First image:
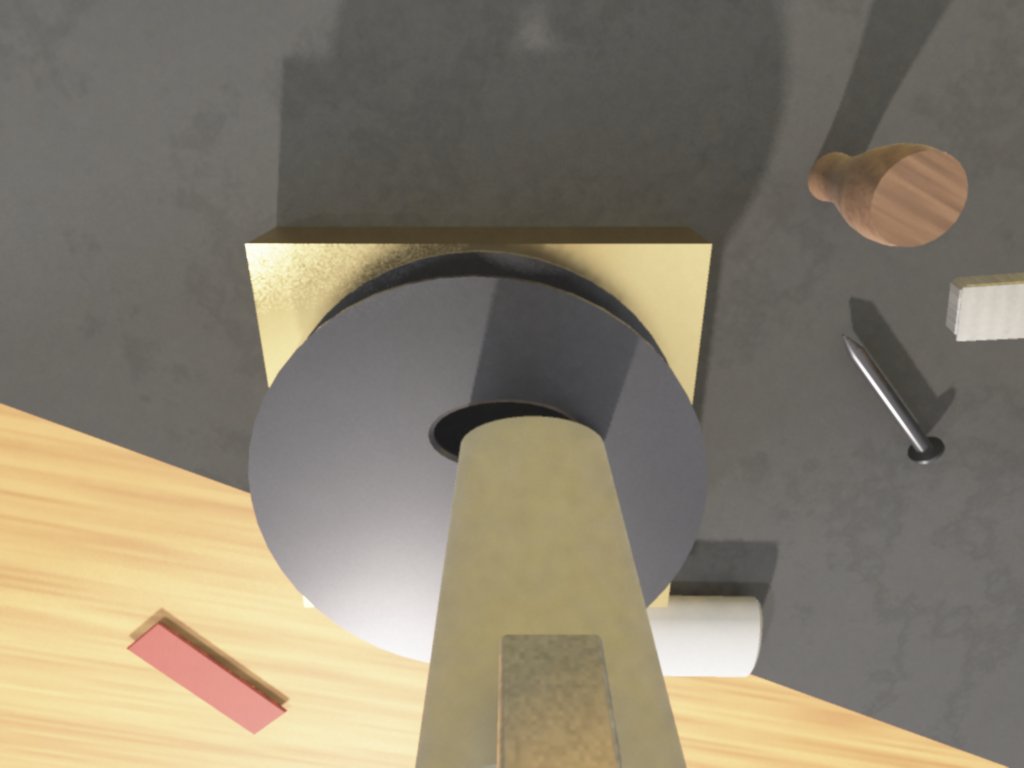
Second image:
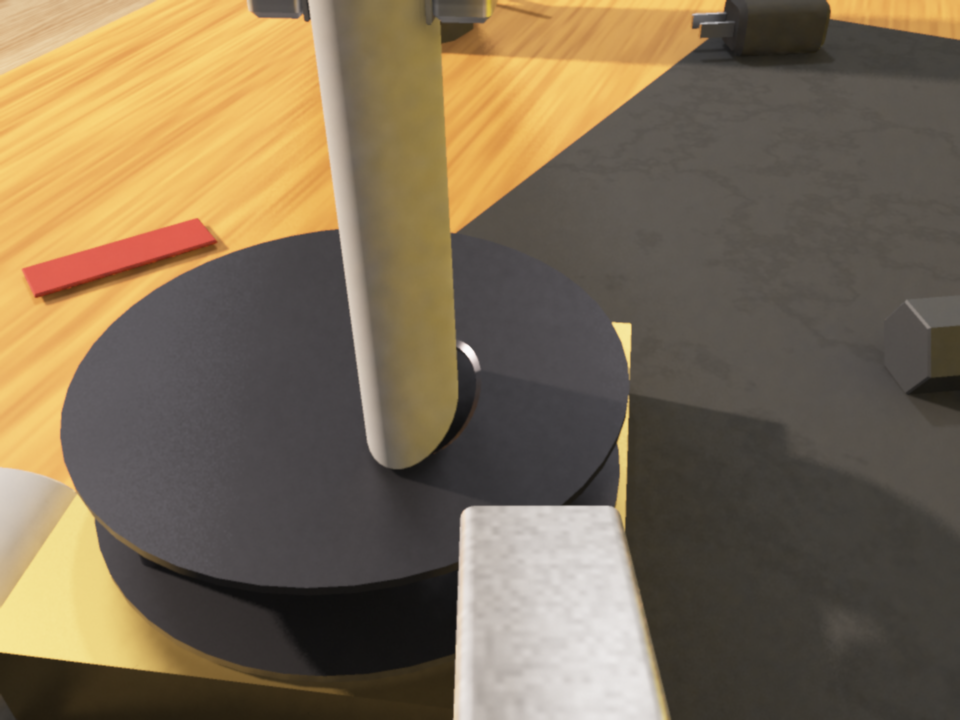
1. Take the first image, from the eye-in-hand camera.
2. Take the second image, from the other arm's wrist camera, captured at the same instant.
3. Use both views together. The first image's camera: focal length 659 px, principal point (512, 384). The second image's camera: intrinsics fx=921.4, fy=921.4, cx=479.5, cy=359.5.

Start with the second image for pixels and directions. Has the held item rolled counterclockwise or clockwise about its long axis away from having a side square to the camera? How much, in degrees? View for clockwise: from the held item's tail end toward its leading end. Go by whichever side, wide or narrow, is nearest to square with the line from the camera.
Clockwise, 14.9°

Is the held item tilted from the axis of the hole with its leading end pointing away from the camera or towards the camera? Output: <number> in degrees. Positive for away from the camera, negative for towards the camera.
-0.2

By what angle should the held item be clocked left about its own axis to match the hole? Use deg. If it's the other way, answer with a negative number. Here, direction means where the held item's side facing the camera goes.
0.0

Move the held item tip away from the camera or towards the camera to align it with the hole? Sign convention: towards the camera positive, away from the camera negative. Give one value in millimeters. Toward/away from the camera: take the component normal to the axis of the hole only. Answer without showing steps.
-5.1

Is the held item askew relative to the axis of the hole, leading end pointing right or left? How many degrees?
Right, 0.4°

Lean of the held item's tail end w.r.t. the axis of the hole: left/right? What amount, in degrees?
Left, 0.4°
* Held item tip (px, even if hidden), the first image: (532, 444)
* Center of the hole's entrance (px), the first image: (505, 435)
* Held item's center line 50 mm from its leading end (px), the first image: (541, 613)
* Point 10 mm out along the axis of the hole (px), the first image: (505, 459)
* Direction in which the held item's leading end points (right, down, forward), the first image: [0.00, -0.41, 0.91]
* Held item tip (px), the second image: (413, 411)
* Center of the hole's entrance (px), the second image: (431, 392)
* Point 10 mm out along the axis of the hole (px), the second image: (428, 347)
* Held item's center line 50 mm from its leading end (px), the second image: (389, 142)
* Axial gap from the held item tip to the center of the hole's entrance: 0.2 mm
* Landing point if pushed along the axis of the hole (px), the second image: (413, 412)
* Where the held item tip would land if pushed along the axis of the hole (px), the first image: (532, 444)
